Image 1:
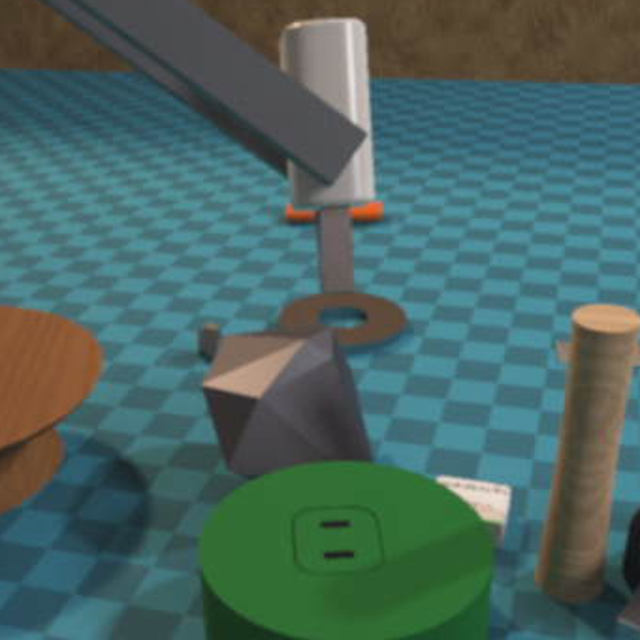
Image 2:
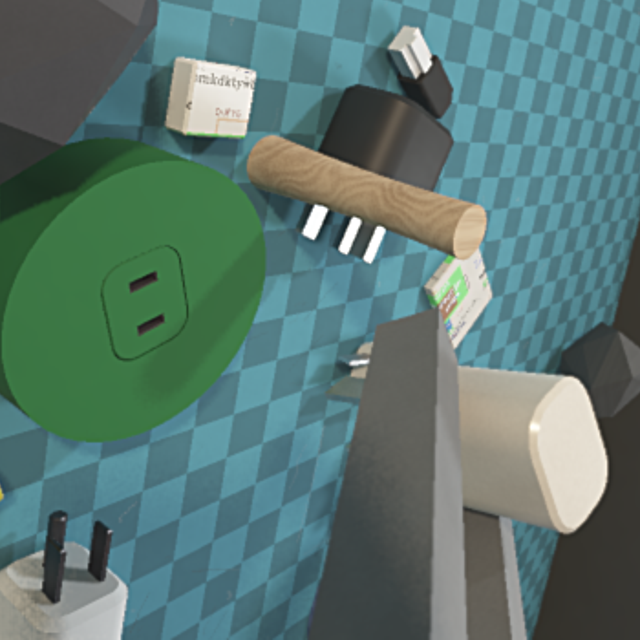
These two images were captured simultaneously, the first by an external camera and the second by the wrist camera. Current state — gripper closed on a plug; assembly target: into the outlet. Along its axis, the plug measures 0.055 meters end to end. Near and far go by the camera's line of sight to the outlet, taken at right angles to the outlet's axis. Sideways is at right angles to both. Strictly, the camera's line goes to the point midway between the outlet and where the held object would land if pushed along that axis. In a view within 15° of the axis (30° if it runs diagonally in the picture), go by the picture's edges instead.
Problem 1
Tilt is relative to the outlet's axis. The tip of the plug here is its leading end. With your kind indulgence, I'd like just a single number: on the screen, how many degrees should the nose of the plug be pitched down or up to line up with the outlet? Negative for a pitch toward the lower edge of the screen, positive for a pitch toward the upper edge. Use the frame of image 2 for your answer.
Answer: +12°
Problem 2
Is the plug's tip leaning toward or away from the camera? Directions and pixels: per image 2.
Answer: It's leaning away from the camera.
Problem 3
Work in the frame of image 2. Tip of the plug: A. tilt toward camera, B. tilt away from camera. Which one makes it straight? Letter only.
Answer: A
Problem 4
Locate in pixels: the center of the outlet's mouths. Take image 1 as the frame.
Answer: (336, 539)
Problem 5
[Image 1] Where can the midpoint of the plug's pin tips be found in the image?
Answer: (336, 292)
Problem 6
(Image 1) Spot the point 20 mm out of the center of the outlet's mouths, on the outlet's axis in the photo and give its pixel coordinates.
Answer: (336, 473)
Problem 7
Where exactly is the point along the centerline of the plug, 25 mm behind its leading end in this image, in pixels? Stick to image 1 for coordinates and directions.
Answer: (329, 176)
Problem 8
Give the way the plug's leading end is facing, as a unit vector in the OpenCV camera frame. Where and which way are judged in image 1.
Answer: [0.07, 0.99, 0.15]
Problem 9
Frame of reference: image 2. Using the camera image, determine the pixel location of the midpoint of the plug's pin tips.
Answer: (345, 414)
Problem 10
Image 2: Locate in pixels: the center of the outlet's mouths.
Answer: (147, 303)
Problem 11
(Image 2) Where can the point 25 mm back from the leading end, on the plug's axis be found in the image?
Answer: (434, 430)
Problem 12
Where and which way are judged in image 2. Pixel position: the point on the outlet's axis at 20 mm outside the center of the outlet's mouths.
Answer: (197, 331)
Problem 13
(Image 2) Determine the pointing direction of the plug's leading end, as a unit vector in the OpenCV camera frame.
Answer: [-0.74, 0.07, 0.67]
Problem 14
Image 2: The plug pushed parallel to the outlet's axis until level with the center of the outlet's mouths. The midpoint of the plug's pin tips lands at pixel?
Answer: (147, 303)
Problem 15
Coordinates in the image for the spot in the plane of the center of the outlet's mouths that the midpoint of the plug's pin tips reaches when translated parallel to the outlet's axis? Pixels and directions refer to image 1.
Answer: (337, 539)
